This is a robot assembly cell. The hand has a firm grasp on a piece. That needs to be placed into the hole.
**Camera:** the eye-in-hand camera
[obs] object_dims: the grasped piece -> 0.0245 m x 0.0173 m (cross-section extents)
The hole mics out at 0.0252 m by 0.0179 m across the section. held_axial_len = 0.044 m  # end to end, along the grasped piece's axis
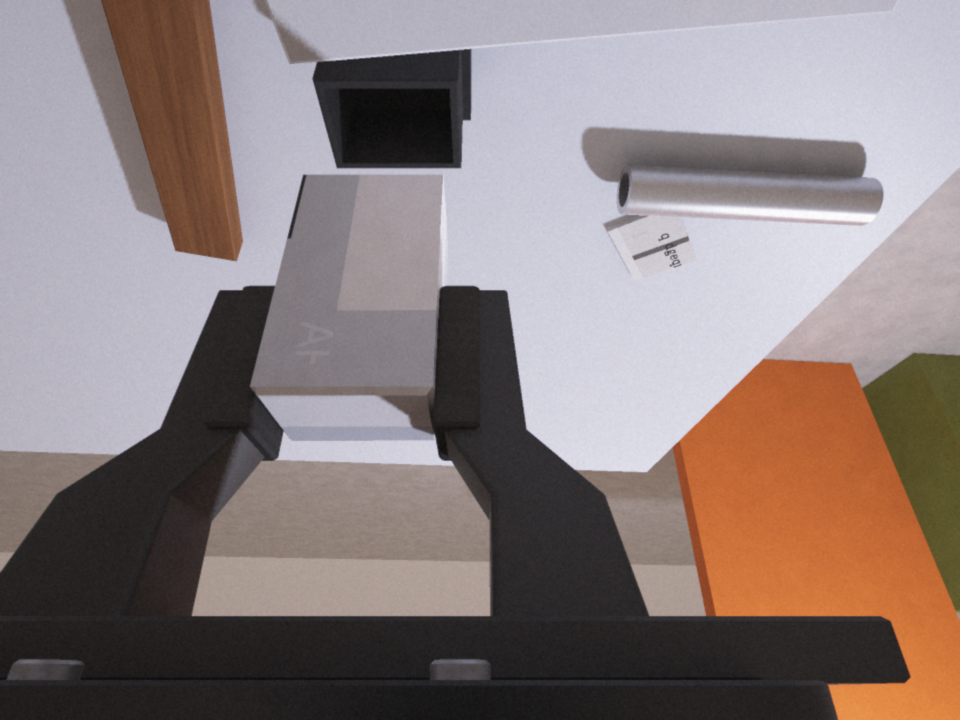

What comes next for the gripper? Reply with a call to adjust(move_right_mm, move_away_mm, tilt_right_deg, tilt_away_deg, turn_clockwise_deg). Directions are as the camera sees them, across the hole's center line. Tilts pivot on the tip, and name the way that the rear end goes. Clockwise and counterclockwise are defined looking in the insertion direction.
adjust(0.1, 0.1, 0, 0, 0)

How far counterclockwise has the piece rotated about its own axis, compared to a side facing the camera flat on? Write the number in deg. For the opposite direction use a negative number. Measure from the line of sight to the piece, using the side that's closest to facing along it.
14

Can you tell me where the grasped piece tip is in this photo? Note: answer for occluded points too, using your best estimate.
(381, 208)

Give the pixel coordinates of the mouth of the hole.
(392, 128)

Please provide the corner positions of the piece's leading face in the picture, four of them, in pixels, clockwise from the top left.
(310, 175), (438, 175), (443, 237), (330, 237)

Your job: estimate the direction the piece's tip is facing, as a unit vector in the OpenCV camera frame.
[0.00, -0.85, 0.52]

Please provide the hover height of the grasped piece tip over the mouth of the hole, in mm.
24.3 mm

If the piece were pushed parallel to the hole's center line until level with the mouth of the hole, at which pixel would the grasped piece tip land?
(392, 127)

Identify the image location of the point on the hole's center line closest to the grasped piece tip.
(381, 208)

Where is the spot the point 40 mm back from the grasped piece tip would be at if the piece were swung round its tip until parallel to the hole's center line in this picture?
(355, 395)
